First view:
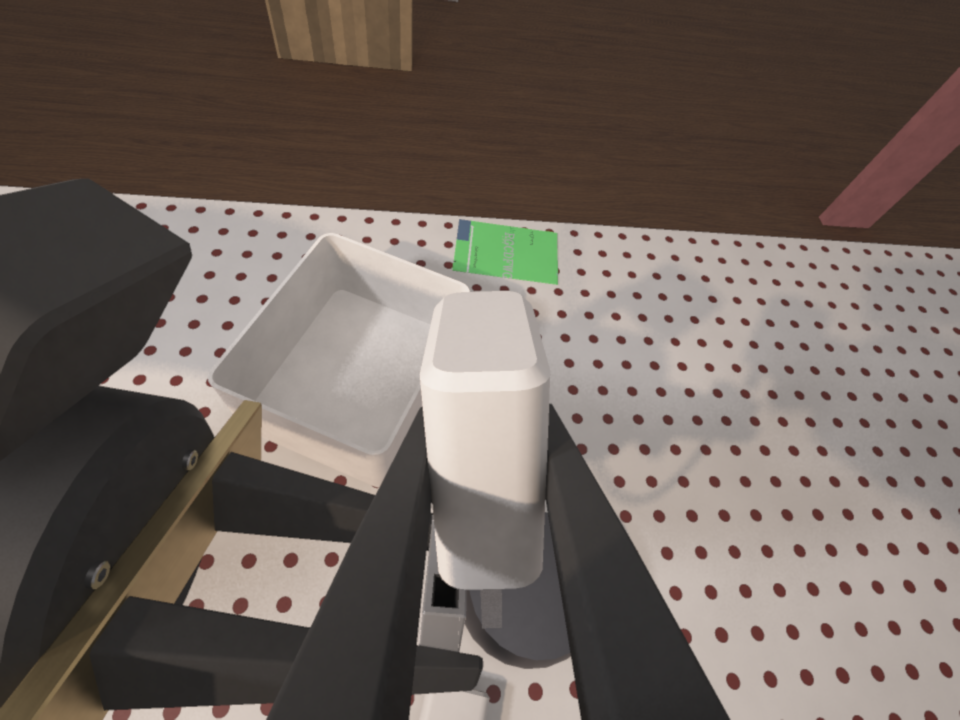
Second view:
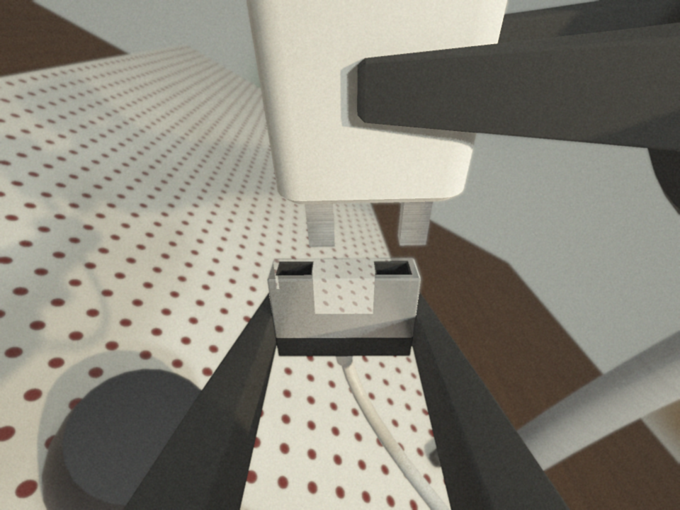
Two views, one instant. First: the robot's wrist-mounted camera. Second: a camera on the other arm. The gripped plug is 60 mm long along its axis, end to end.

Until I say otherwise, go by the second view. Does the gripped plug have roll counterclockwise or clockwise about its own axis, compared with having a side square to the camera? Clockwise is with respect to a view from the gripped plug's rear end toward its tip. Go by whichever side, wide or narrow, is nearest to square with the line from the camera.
Counterclockwise
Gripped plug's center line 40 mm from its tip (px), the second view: (371,61)
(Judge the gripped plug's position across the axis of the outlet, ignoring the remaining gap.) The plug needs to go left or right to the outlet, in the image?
Left
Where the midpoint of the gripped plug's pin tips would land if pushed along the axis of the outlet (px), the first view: (489,573)
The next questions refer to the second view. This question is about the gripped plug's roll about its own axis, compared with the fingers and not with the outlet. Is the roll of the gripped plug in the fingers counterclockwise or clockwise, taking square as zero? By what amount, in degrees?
0 degrees
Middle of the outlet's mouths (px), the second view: (343,267)
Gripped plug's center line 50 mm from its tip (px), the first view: (485,374)
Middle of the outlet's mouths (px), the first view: (448,549)
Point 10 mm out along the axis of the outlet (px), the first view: (452,518)
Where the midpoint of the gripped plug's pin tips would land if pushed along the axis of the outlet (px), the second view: (366,246)
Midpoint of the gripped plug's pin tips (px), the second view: (366,242)
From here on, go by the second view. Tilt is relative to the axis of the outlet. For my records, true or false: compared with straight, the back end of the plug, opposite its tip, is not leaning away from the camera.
True
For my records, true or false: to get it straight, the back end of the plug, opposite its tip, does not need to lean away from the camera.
False
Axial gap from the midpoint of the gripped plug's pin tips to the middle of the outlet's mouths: 1 mm
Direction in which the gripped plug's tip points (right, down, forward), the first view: [0.03, 0.89, 0.45]
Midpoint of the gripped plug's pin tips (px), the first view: (490,570)
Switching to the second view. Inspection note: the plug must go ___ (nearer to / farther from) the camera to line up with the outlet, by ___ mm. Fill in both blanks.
Nearer to, 10 mm
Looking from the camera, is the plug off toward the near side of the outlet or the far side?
Far side
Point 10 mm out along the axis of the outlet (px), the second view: (343,228)
